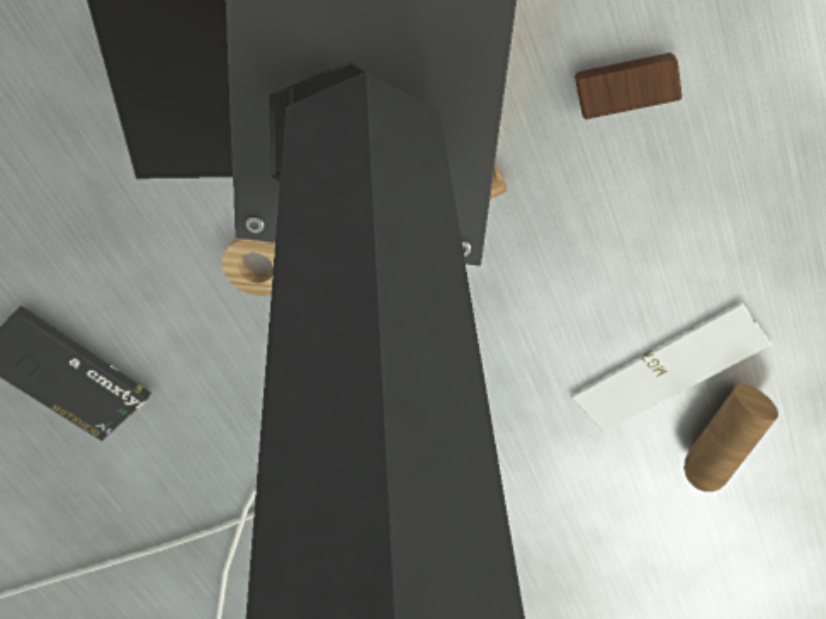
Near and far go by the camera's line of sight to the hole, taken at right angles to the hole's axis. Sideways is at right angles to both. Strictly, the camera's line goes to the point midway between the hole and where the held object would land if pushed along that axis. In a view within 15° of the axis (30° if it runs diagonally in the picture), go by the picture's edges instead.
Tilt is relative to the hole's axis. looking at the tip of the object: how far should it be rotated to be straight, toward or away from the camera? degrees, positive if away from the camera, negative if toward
+8.9°
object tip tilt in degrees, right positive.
-15.1
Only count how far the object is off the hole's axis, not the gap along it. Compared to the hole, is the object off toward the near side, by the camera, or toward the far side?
Toward the near side, 6 mm.
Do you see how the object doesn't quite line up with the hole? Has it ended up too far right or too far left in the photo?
It's ended up too far right.
